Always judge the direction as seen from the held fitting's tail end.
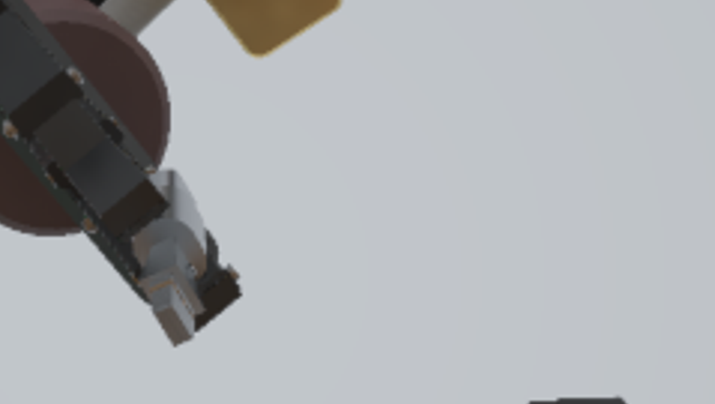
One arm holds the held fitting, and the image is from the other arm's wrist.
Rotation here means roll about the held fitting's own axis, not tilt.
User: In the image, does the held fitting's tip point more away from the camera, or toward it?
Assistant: Toward
